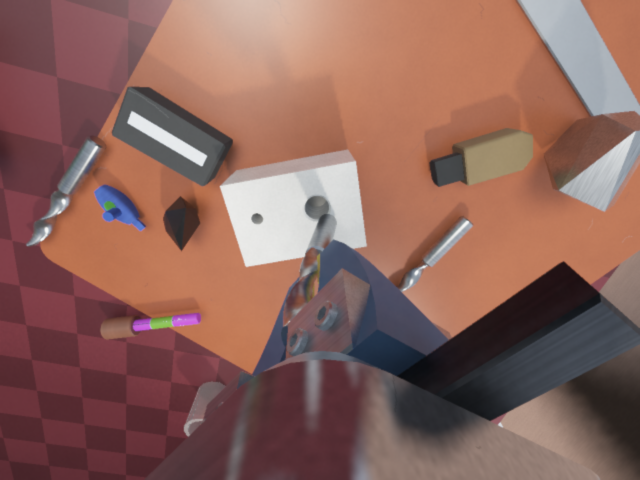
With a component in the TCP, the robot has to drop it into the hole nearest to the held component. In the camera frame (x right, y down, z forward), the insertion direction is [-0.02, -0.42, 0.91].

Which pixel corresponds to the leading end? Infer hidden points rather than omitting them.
(327, 221)
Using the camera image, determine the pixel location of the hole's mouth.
(316, 208)
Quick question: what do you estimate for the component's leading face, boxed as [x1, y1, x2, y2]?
[320, 214, 335, 228]
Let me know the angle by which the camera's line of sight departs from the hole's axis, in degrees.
19°
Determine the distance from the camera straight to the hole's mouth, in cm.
13.7 cm
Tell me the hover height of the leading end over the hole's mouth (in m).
0.0011 m
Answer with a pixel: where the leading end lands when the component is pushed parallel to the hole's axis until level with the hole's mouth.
(327, 221)
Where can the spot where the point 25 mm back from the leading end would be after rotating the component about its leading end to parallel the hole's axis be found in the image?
(330, 246)
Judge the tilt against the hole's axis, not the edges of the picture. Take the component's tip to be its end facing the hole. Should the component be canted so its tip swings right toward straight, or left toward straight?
Left
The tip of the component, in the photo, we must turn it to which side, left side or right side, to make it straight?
left
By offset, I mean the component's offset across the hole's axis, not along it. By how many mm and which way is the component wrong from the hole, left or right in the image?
4.3 mm right
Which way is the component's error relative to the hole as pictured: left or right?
Right
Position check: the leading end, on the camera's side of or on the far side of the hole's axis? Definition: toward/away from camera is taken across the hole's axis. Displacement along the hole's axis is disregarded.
Far side
